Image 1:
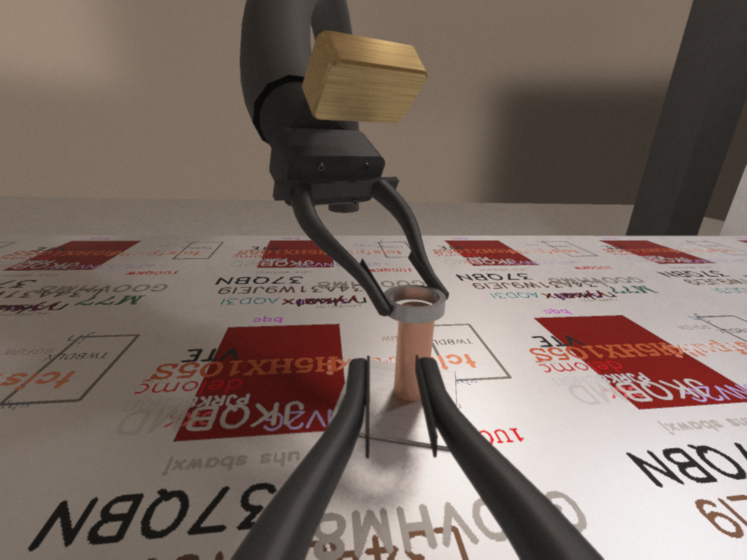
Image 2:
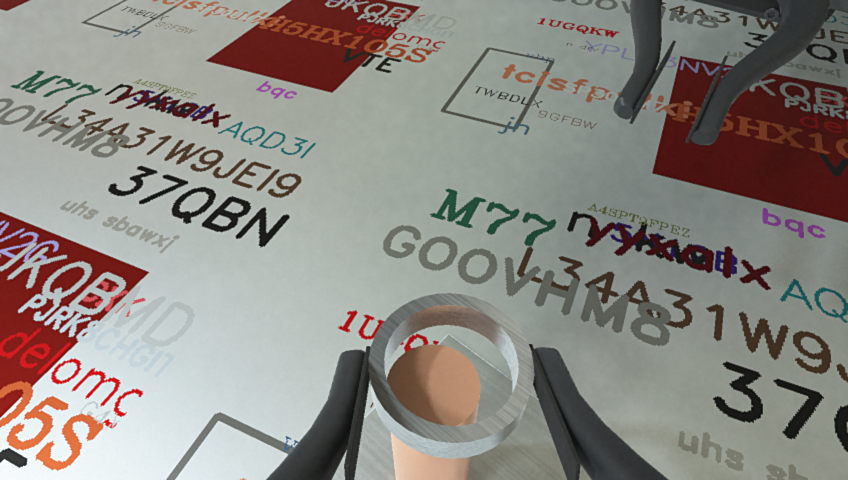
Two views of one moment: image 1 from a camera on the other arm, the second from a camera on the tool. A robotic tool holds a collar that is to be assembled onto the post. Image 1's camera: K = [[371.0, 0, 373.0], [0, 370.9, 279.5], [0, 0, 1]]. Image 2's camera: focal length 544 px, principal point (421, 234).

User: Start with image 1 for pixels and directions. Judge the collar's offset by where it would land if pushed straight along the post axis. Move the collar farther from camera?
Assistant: Yes
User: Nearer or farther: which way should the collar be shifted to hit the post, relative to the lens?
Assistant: Farther
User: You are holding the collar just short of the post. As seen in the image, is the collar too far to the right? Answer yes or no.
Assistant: No
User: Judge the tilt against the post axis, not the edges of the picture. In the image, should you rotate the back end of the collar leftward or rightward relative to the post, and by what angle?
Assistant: Rightward, 2.0°
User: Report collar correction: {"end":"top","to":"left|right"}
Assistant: {"end":"top","to":"right"}
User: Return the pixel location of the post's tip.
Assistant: (417, 309)
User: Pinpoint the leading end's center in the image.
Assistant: (413, 309)
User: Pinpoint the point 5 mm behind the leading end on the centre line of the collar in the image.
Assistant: (413, 301)
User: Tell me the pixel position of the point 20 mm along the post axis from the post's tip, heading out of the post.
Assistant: (420, 275)
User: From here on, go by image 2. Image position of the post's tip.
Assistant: (433, 385)
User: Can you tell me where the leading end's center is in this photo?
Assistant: (449, 379)
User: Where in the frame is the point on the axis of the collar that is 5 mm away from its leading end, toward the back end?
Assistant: (450, 368)
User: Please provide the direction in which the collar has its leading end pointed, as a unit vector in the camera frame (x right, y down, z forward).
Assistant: [-0.02, 0.67, 0.74]
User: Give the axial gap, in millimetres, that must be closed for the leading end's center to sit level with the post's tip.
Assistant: 0.8 mm
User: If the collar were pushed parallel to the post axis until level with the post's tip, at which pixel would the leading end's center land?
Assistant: (448, 381)
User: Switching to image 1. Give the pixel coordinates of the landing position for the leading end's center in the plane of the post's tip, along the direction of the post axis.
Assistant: (413, 310)
